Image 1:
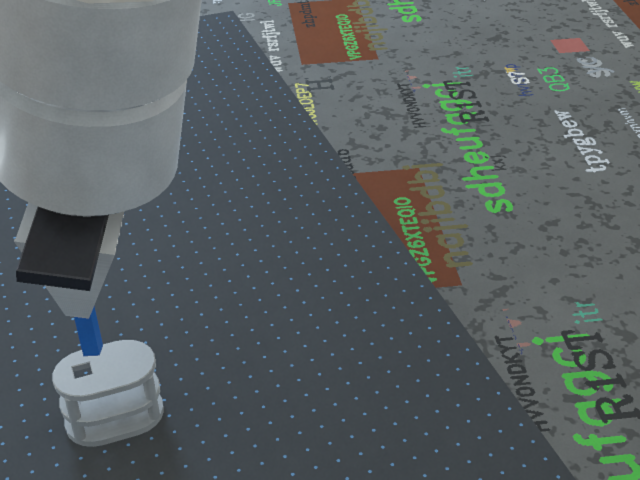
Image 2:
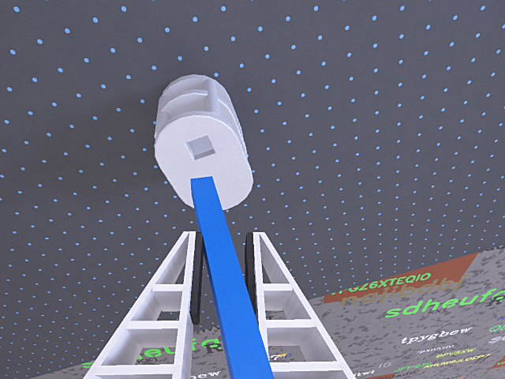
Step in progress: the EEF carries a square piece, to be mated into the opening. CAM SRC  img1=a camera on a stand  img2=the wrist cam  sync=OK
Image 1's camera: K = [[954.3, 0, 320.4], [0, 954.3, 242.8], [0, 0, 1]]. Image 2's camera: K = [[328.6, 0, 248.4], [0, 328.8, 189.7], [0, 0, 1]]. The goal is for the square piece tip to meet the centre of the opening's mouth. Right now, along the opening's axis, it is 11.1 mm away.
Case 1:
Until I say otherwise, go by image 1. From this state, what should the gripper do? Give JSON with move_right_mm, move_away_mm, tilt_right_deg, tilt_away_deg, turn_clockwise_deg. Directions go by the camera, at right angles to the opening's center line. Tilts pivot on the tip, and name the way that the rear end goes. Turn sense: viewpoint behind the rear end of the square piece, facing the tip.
{"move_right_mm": -6.2, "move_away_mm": 2.5, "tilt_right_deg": 0, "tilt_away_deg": -8, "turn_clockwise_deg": -21}

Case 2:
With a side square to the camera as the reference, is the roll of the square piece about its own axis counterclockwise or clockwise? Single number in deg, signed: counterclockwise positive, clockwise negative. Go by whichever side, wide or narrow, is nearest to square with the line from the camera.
-19.2
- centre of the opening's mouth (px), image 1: (82, 370)
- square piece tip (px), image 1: (93, 351)
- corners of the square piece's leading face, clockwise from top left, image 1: (86, 346), (103, 345), (99, 355), (83, 356)
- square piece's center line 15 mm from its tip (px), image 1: (86, 322)
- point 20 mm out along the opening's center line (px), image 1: (73, 335)
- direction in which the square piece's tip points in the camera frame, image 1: [0.07, 0.86, 0.50]
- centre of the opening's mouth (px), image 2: (200, 148)
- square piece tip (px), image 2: (201, 185)
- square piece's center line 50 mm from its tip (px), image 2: (238, 329)
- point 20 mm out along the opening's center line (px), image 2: (202, 188)
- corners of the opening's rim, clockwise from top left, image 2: (185, 143), (206, 136), (215, 153), (194, 160)
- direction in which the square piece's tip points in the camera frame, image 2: [-0.26, -0.62, 0.74]
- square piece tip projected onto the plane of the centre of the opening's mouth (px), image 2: (200, 164)
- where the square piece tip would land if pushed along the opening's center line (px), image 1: (97, 370)
